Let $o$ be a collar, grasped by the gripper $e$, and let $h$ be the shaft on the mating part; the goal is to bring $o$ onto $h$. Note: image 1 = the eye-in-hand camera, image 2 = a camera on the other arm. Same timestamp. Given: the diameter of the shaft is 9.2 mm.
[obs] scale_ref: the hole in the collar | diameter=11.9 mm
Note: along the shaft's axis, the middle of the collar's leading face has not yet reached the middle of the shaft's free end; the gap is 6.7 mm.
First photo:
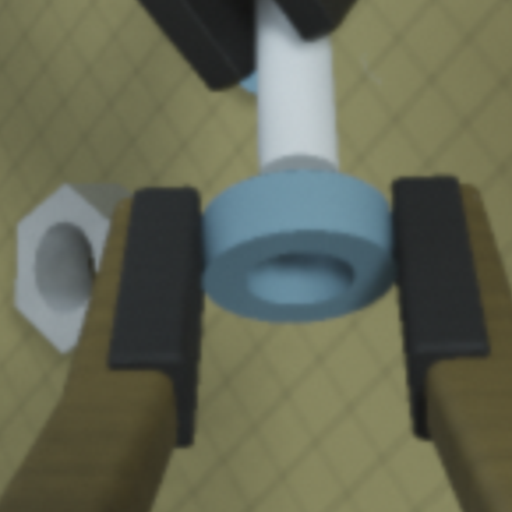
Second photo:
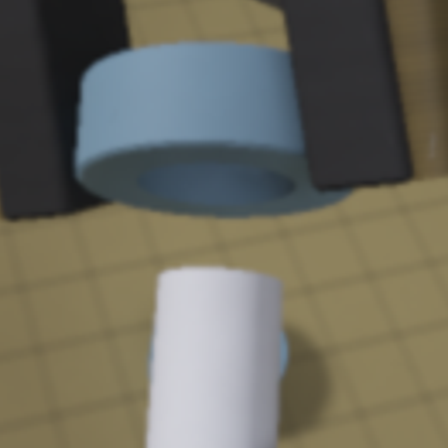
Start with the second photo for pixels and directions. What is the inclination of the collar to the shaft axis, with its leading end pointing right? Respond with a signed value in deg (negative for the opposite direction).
1
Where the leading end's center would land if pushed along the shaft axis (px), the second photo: (211, 275)
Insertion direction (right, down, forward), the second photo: [-0.06, 0.93, -0.38]
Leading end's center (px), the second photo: (216, 185)
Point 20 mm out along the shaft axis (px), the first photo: (305, 337)
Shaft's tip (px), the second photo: (220, 280)
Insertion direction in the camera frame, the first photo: [-0.01, -0.75, 0.66]
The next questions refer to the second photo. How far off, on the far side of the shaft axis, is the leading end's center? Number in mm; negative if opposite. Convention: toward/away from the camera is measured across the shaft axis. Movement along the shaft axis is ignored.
-1.9
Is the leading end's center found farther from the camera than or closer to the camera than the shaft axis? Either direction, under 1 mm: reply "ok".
Closer
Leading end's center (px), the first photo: (295, 218)
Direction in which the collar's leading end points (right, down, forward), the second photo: [-0.04, 0.92, -0.39]
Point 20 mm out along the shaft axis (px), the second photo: (234, 29)
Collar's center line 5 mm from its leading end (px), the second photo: (218, 121)
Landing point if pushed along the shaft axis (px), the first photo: (293, 166)
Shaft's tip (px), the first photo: (298, 175)
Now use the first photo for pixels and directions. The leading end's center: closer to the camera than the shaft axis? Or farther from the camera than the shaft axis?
Closer
